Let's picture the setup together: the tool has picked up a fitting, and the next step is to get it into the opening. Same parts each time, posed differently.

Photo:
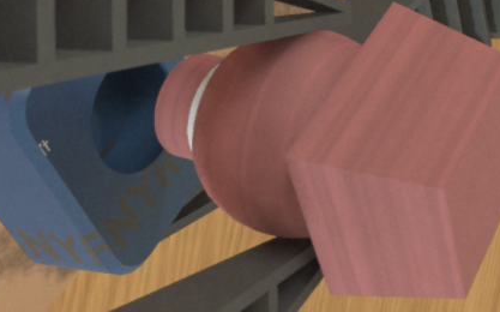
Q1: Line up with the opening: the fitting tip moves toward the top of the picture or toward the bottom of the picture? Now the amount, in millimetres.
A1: Down, 1.9 mm

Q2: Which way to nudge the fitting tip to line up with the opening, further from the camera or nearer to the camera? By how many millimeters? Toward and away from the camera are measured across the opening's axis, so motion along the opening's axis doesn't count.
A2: Nearer, 3.9 mm

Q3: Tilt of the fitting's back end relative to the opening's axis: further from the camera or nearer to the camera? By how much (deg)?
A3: Further, 2°
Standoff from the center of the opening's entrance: 6.2 mm

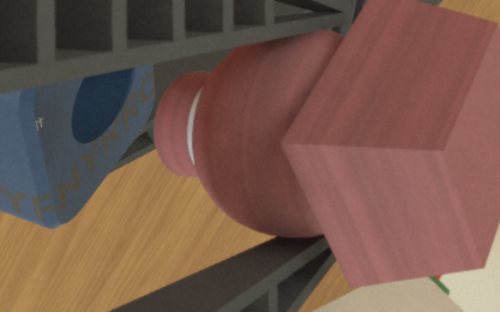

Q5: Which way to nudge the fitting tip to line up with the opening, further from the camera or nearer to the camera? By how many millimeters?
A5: Further, 6.3 mm

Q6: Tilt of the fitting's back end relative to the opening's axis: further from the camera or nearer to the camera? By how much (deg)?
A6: Nearer, 20°
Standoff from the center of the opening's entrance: 16.8 mm

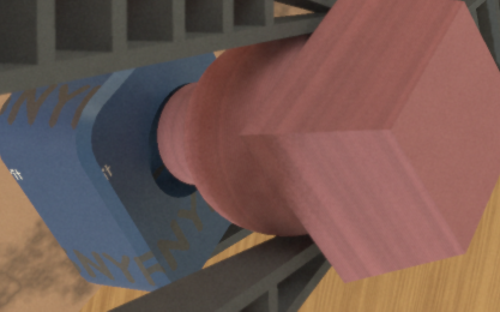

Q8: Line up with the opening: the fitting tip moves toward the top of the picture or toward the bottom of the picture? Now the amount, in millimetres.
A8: Down, 1.2 mm

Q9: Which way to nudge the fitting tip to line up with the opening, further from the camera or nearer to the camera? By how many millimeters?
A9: Further, 1.5 mm

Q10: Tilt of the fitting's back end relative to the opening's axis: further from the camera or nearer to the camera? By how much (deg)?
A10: Nearer, 10°
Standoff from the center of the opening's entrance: 2.7 mm
